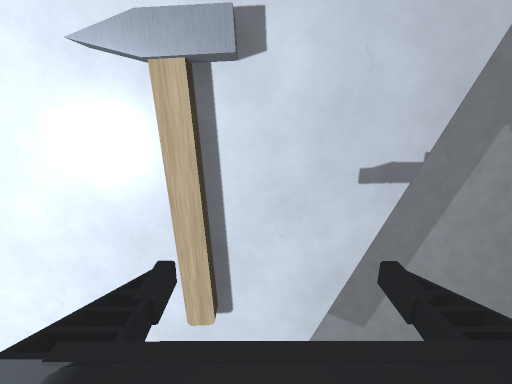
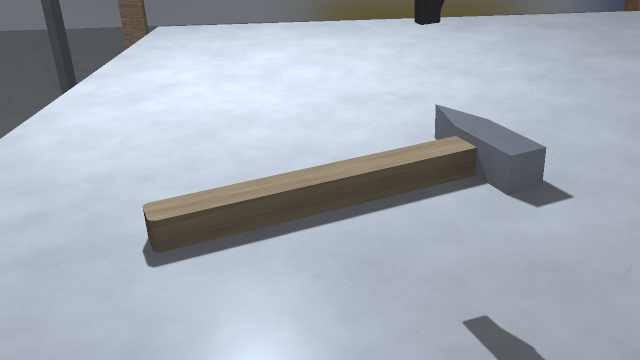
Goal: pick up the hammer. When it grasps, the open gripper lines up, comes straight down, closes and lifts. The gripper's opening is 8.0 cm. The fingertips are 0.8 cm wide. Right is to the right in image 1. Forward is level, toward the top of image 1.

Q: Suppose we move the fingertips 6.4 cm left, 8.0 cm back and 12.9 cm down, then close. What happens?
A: It swings in the fingers, since they grip too far from its center of mass.

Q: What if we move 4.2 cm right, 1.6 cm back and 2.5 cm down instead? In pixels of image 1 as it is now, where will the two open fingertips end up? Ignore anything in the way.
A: (276, 270) and (433, 270)

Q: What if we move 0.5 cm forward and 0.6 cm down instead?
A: (179, 254) and (373, 254)

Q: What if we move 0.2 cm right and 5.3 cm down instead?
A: (205, 220) and (340, 221)

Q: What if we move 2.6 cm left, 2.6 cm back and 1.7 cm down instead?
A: (136, 298) and (301, 298)
